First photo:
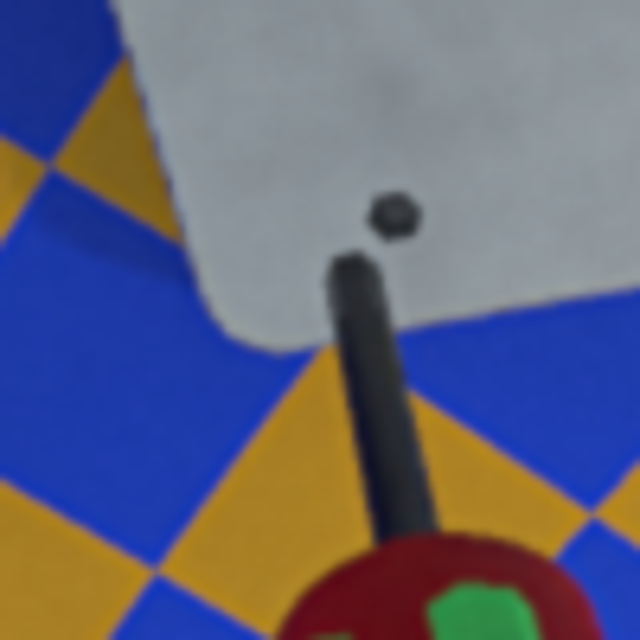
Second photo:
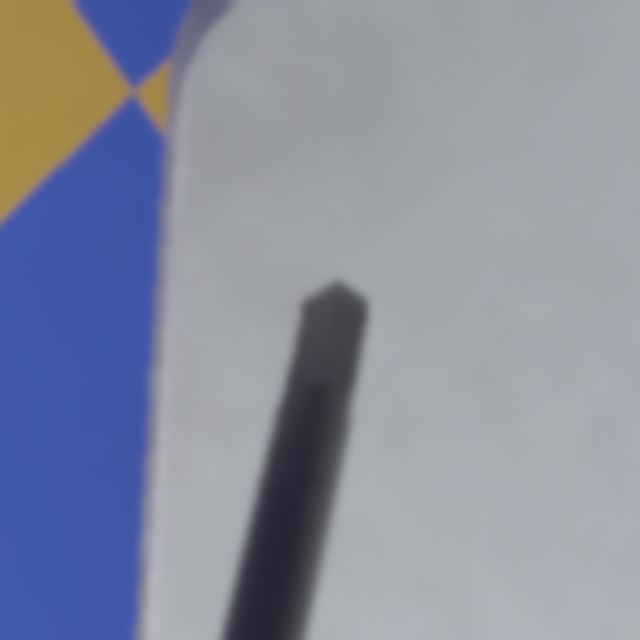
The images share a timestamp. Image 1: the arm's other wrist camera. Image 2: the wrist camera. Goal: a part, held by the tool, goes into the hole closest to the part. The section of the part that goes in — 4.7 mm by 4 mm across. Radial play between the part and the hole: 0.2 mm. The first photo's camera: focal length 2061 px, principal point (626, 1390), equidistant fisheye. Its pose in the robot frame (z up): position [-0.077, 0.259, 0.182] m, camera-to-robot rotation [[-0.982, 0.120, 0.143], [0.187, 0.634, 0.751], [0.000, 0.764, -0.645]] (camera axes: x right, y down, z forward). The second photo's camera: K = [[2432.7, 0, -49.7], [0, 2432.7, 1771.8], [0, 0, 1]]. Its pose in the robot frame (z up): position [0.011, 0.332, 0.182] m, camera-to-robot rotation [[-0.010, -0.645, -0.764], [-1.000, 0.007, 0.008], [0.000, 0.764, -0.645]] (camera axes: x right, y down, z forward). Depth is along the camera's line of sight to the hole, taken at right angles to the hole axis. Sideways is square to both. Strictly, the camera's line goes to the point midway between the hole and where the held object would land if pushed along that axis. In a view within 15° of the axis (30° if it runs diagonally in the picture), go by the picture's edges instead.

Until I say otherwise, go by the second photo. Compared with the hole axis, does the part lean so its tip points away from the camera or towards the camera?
Towards
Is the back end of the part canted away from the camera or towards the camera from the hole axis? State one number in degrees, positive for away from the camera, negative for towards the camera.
+4
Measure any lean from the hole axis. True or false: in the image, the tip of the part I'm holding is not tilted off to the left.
True
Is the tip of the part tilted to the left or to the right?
The tip is tilted to the right.
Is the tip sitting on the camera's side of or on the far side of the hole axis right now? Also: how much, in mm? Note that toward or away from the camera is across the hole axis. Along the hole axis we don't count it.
Camera's side, 3.2 mm
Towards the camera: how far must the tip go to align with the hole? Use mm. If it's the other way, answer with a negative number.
-3.2
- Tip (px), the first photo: (351, 272)
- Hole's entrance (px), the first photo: (395, 216)
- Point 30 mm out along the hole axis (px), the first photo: (355, 337)
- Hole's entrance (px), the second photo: (333, 322)
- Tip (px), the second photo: (334, 328)
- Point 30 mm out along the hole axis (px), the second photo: (387, 523)
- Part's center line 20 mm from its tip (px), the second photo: (290, 519)
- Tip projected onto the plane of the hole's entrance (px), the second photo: (318, 271)
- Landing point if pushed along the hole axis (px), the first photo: (364, 237)
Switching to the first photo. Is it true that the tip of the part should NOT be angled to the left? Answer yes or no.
yes
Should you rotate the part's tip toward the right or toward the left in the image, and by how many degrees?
Toward the right, 14°
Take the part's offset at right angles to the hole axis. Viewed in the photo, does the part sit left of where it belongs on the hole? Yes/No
Yes
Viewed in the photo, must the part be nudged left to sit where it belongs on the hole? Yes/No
No
